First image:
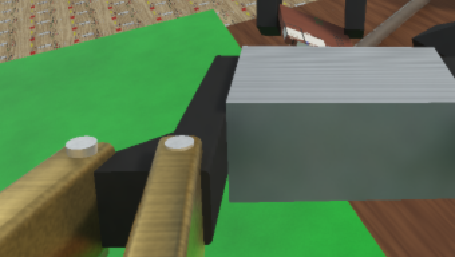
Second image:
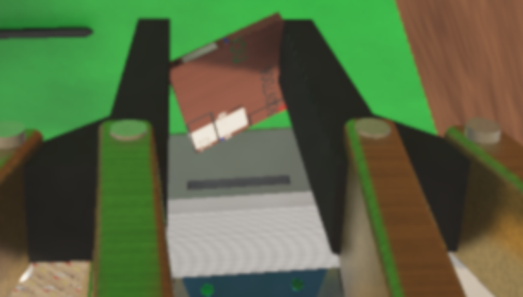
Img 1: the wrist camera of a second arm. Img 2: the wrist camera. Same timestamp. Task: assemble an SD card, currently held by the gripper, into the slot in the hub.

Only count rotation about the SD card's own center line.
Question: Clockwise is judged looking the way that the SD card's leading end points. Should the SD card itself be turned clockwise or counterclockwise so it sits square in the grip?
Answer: Clockwise
